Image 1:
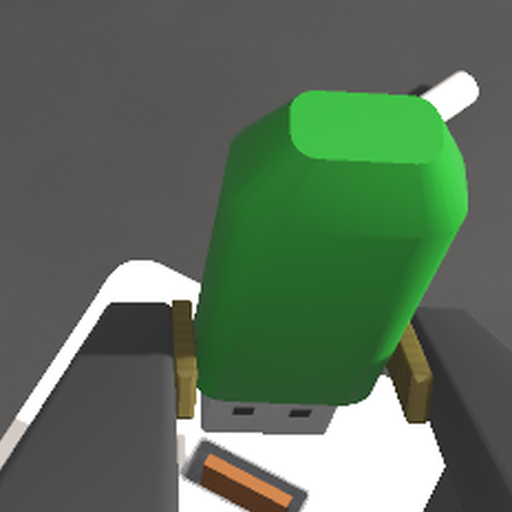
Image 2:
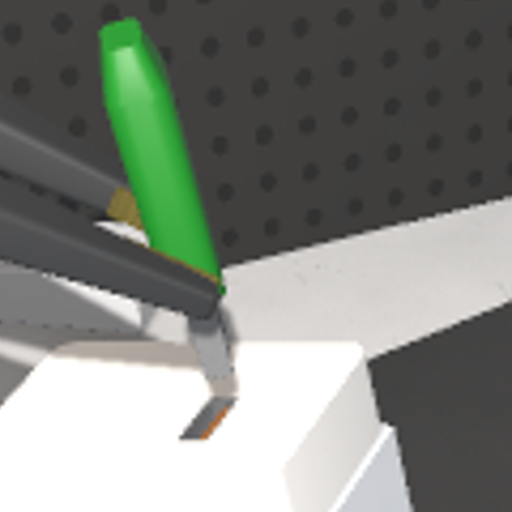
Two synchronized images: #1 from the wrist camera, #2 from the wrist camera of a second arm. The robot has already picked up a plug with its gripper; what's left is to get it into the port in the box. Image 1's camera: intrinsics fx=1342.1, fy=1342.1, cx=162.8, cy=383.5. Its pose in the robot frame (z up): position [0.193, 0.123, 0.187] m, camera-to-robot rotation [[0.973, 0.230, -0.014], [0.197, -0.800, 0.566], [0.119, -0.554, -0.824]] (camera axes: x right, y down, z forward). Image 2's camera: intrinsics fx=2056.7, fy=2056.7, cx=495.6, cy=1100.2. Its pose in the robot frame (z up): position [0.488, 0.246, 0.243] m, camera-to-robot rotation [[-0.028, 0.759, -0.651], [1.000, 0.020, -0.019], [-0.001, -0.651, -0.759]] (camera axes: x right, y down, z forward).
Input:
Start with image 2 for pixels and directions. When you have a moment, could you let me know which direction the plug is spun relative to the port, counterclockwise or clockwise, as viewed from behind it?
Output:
Counterclockwise
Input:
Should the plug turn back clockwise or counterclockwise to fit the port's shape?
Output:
clockwise
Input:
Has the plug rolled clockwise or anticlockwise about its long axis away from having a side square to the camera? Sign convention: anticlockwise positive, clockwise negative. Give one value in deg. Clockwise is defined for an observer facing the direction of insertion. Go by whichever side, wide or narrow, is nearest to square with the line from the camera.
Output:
-3
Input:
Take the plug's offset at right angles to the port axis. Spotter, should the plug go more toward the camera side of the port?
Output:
No
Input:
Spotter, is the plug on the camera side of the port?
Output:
Yes
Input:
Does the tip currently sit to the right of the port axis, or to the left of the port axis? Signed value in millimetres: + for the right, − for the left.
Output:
3.7
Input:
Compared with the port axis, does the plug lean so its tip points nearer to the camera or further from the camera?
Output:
further
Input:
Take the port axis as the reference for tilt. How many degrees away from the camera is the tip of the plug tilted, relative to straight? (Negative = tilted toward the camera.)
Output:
2°
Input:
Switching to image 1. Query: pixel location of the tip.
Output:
(262, 413)
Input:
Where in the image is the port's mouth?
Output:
(244, 484)
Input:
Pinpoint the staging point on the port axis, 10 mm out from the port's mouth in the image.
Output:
(254, 446)
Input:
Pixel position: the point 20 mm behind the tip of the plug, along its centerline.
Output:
(296, 320)
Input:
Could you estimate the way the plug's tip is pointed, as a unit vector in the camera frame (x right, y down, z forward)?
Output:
[-0.07, 0.41, 0.91]
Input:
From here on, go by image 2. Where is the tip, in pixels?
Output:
(217, 359)
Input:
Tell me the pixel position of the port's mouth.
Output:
(208, 419)
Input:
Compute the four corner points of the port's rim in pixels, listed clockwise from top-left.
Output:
(210, 398), (237, 399), (206, 440), (178, 439)
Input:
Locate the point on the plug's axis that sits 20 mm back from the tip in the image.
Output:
(179, 232)
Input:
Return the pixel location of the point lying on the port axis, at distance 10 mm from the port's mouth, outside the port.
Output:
(191, 358)
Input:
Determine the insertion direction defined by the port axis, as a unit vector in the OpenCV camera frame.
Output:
[0.16, 0.68, 0.71]
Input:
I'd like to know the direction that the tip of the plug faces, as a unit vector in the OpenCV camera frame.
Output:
[0.17, 0.65, 0.74]
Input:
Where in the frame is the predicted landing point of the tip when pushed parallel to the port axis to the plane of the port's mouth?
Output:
(232, 416)
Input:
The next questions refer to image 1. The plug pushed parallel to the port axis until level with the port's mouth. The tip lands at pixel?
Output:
(253, 450)
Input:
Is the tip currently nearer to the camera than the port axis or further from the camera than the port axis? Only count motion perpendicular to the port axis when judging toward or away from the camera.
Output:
further
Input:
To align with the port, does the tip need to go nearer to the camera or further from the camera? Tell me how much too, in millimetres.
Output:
3.9 mm nearer
